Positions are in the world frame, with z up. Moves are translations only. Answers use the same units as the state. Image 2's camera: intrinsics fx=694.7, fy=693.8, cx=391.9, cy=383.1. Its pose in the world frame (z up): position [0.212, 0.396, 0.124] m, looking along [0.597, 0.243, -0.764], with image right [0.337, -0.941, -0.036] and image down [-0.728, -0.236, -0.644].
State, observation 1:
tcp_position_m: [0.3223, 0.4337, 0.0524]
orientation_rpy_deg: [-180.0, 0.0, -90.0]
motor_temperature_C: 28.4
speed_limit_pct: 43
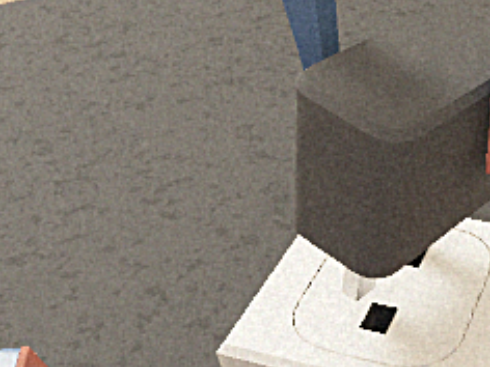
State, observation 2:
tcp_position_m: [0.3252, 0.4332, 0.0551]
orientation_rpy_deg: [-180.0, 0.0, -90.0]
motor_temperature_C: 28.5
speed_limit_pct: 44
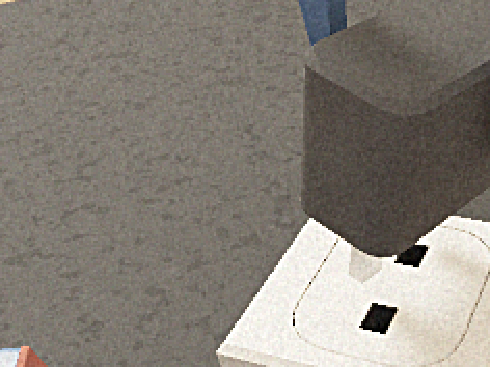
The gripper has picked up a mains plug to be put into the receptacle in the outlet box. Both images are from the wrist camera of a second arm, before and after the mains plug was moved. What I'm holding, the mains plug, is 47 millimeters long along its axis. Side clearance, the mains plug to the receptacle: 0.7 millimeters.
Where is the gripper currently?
[0.3252, 0.4332, 0.0551]

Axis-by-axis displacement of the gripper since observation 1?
[0.0029, -0.0005, 0.0027]

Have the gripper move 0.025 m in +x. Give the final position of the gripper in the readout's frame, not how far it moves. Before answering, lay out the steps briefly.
Now at [0.3252, 0.4332, 0.0551]
Move by [0.0250, 0.0000, 0.0000]
x: 0.3252 + 0.0250 = 0.3502
y: 0.4332 + 0.0000 = 0.4332
z: 0.0551 + 0.0000 = 0.0551
Answer: [0.3502, 0.4332, 0.0551]
